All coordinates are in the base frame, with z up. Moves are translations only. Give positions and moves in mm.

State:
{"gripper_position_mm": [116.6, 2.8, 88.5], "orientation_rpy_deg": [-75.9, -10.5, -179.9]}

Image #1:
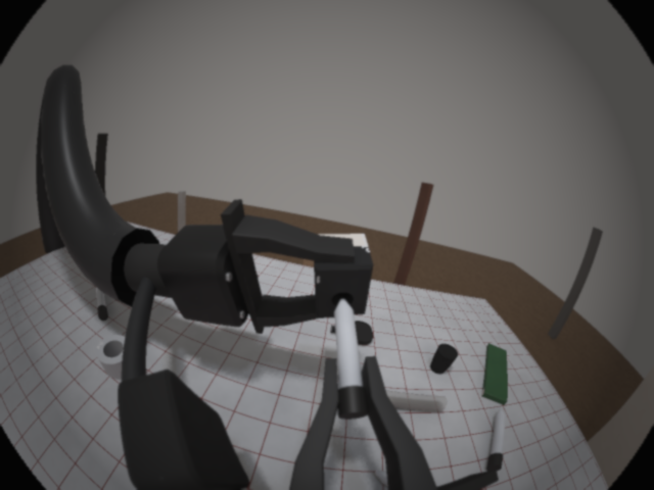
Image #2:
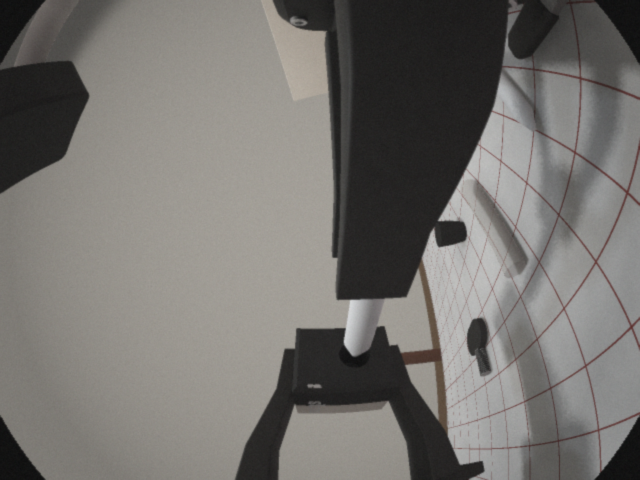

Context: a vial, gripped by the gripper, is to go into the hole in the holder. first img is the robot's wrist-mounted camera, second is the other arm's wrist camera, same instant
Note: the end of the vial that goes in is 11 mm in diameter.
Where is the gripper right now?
[116.6, 2.8, 88.5]
